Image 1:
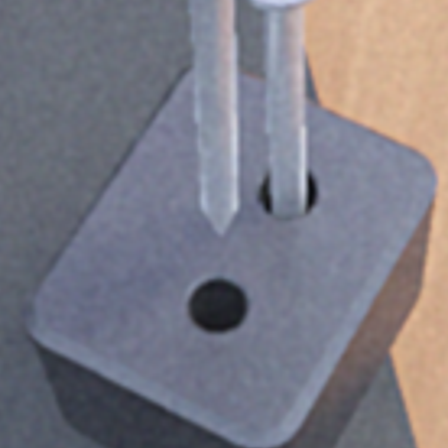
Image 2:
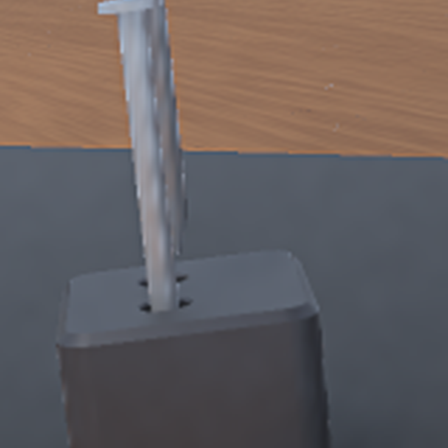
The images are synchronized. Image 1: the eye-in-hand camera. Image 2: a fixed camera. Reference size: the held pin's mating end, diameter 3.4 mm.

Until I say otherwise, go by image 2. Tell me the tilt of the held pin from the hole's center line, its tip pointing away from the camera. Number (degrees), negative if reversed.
4

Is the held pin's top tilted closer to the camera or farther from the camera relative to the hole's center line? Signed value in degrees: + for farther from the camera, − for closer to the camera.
-4

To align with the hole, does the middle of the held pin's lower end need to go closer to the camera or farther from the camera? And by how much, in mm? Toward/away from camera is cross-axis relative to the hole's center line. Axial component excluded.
5.2 mm farther

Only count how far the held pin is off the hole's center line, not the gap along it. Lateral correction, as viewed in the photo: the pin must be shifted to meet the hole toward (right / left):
Left

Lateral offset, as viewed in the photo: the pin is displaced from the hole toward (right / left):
Right

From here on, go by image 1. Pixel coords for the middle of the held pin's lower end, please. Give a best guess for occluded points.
(221, 232)

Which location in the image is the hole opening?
(217, 303)

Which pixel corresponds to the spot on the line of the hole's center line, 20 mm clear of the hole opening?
(203, 201)

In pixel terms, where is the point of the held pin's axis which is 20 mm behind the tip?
(216, 107)

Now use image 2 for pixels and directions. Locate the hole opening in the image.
(162, 279)

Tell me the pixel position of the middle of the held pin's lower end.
(178, 253)

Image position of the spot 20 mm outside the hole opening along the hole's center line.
(144, 119)

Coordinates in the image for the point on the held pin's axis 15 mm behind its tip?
(165, 132)

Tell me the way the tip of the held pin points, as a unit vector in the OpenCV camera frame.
[0.16, 0.92, 0.36]

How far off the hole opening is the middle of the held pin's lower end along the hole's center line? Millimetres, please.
4.0 mm

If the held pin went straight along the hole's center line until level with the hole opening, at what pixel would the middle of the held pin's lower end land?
(182, 286)

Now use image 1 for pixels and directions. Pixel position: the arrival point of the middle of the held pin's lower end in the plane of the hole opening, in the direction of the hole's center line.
(223, 252)
